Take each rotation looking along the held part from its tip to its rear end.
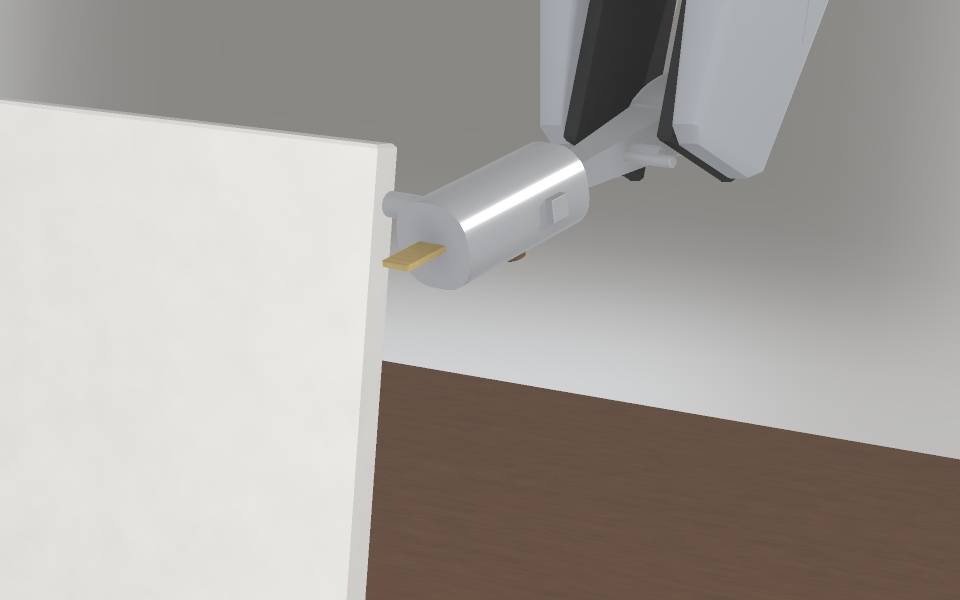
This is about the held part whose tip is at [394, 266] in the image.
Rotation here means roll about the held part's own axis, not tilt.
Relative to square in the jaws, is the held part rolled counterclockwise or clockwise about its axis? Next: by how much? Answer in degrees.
Clockwise, 5°
